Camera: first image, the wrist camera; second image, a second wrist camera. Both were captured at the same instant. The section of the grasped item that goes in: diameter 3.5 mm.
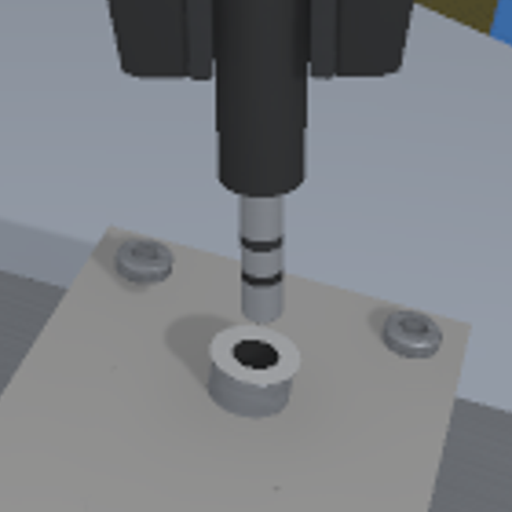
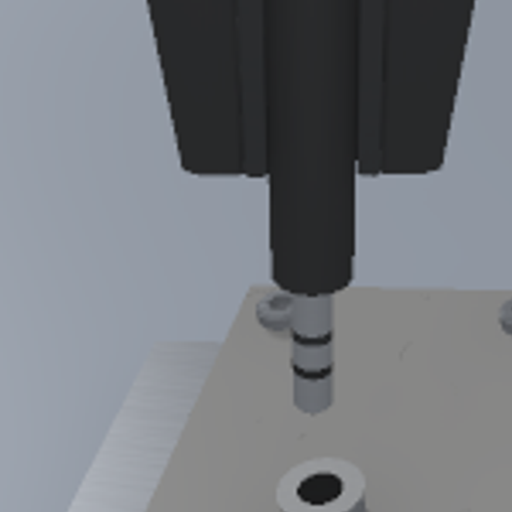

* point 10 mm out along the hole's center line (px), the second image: (302, 405)
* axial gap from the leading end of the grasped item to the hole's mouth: 7.0 mm
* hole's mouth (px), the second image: (320, 488)
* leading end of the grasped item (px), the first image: (262, 314)
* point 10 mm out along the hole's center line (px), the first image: (273, 262)
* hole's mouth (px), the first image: (255, 354)
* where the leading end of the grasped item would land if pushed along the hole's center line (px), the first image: (250, 378)
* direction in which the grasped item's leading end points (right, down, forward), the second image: [0.01, 0.75, 0.67]
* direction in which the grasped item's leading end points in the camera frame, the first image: [0.01, 0.75, 0.67]
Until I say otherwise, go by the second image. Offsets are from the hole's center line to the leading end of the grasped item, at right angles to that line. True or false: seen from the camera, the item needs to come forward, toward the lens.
True
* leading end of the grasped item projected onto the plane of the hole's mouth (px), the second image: (325, 462)
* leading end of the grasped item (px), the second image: (313, 405)
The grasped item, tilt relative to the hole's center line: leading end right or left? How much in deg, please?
left, 9 degrees
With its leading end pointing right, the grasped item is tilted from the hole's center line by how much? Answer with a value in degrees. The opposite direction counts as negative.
-9
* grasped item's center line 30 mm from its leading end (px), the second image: (311, 98)
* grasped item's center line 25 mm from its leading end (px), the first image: (261, 49)
